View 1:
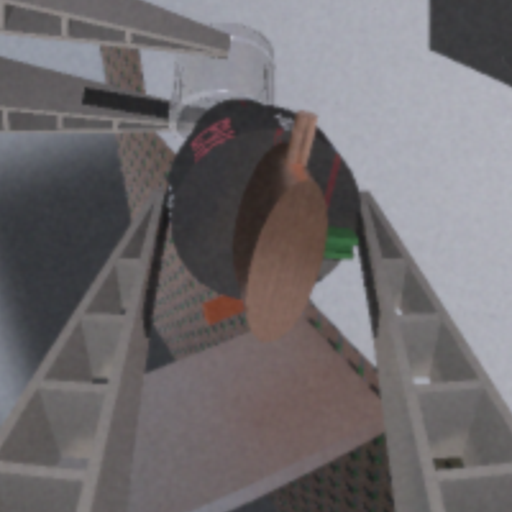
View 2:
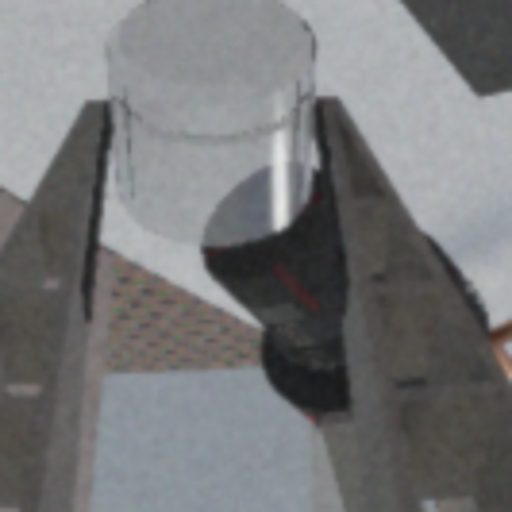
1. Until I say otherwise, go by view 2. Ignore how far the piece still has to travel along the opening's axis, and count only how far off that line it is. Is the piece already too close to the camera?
No

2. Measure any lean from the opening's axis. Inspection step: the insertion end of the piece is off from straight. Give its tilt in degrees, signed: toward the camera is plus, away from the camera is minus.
3°

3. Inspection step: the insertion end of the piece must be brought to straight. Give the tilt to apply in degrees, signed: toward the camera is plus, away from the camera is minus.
-3°

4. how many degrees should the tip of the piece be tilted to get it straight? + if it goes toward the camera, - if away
-3°

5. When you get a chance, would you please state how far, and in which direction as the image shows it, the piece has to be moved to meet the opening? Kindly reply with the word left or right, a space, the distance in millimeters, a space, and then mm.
left 7.4 mm

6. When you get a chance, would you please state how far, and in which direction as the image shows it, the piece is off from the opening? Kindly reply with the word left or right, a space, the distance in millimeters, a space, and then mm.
right 7.4 mm

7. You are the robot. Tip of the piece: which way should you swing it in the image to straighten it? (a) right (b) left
a

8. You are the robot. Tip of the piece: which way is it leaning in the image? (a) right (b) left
b

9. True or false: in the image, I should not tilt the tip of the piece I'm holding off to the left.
True
